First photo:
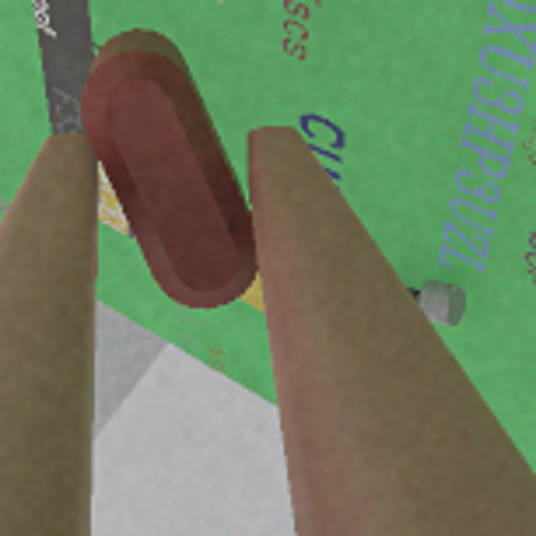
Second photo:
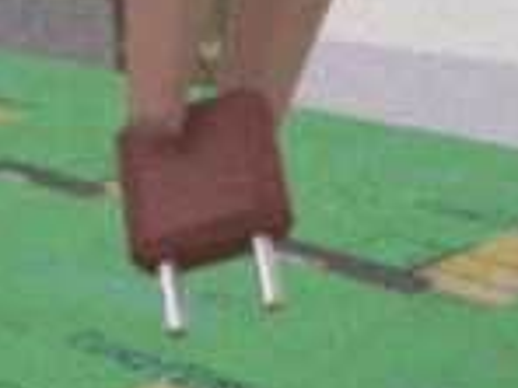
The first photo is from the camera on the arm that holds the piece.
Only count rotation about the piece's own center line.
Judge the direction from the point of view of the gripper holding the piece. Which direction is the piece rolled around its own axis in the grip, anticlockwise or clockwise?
anticlockwise
